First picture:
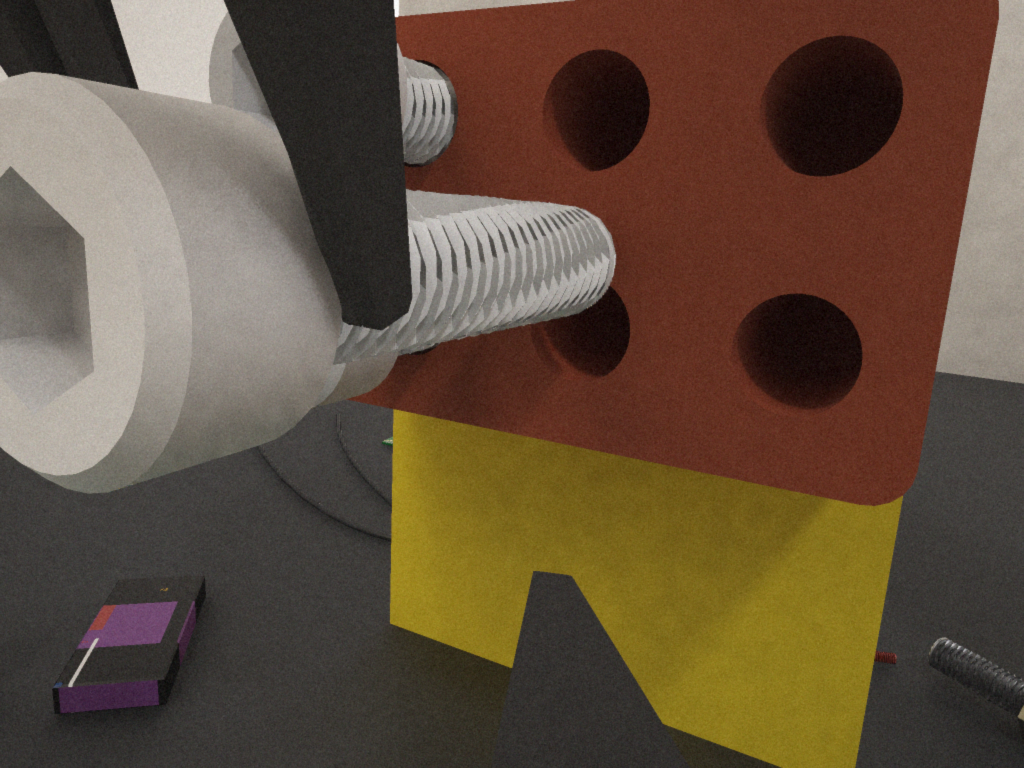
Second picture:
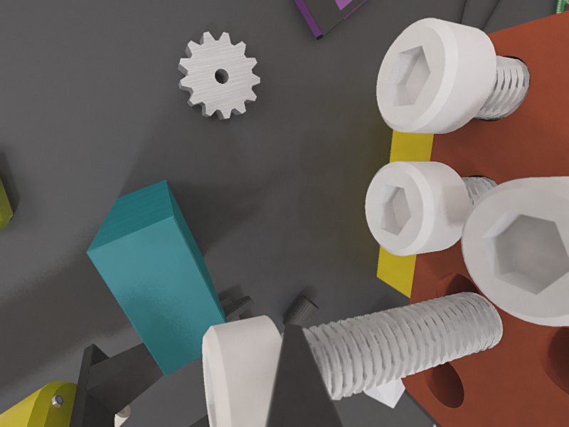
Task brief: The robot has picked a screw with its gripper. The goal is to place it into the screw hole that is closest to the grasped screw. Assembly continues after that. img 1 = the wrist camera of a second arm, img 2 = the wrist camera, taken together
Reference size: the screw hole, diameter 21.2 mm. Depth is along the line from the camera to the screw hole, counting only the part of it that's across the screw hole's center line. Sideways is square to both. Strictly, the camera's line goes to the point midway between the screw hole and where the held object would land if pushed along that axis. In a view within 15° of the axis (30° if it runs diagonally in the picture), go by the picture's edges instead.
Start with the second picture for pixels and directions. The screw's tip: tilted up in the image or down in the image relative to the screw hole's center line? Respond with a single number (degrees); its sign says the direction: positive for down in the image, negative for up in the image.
0.0
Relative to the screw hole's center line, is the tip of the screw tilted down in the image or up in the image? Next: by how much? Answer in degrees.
0.0°
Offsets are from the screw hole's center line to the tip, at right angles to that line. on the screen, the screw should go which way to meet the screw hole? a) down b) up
b
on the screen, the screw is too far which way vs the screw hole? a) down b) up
a
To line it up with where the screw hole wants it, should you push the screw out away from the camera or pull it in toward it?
Push out
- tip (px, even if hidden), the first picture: (566, 260)
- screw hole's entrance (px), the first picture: (578, 328)
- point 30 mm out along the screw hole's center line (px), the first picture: (502, 348)
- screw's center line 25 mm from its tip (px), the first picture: (499, 264)
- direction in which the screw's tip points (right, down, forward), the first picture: [0.47, -0.17, 0.87]
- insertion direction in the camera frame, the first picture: [0.47, -0.17, 0.87]
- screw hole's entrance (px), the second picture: (457, 298)
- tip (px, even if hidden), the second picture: (476, 318)
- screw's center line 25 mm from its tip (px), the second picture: (424, 333)
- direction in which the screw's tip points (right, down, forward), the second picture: [0.93, -0.06, 0.37]
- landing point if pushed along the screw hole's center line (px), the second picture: (489, 315)
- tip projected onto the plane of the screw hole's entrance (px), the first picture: (582, 259)
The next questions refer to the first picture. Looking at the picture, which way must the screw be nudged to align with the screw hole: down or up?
Down
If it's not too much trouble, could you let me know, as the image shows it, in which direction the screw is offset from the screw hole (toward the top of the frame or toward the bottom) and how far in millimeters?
Toward the top of the frame, 13 mm
